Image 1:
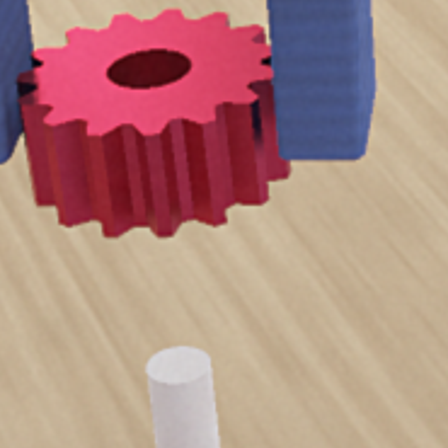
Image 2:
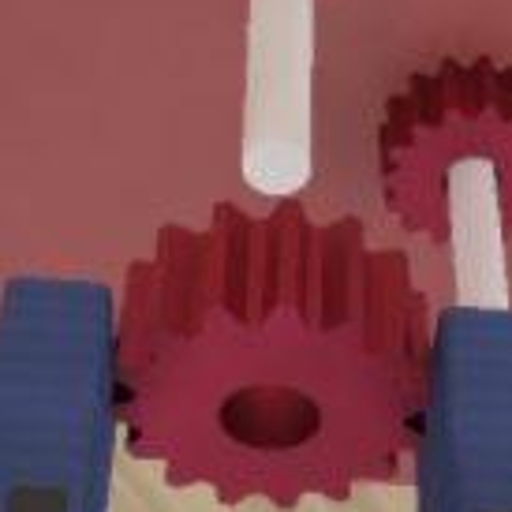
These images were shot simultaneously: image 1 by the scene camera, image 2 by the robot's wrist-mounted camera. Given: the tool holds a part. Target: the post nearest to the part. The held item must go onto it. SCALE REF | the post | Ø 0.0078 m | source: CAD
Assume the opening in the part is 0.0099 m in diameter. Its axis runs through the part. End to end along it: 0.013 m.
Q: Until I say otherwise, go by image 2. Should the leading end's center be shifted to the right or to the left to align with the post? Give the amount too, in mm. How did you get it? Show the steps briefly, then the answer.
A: Leading end at (274, 315), post at (276, 168)
Gap along the axis ≈ 25.5 mm
Pushed straight on, it lands at (279, 146)
Its miss has a component of 1.9 px to the right
Scale that way ≈ 8.88 px/mm
Offset = 1.9 / 8.88 = 0.2 mm
So: 0.2 mm left
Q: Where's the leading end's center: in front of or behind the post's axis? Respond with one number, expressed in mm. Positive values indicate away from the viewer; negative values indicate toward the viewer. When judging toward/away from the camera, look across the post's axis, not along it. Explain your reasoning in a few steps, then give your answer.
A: Image 2: leading end at (274, 315), post at (276, 168)
Image 1: leading end at (162, 169), post at (178, 364)
Let g be the gap along the axis, d the offset away from image 2's camera, and s the offset to the right in image 2
s ≈ 0.2 mm
In image 2 it looks 14.2 mm out along the axis: 0.65 g + 0.76 d = 14.2
In image 1 it looks 22.7 mm out along the axis: 0.83 g - 0.56 d - 0.09 s = 22.7
Solving: g = 25.3 mm, d = -3.0 mm
So: -3.0
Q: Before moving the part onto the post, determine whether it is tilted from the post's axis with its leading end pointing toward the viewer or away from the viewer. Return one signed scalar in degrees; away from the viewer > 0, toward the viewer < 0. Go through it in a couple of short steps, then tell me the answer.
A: Leading end at (274, 315)
10 mm back along its center line: (271, 391)
If it were straight, that would be at (272, 391)
The difference has a component of 0.1 px away from the viewer
At about 6.71 px/mm, that's 0.1 / 6.71 = 0.0 mm
Its back end leans asin(0.0 / 10) = 0° that way
So: 0
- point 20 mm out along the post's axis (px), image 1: (162, 223)
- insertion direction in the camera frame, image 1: [0.06, 0.87, 0.48]
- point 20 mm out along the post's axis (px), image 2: (273, 296)
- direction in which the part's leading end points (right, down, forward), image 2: [0.01, -0.84, 0.55]
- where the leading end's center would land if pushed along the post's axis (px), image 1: (182, 350)
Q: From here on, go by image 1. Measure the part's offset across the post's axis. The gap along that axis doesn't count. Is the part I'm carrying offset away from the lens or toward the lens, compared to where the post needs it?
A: It's offset away from the lens.
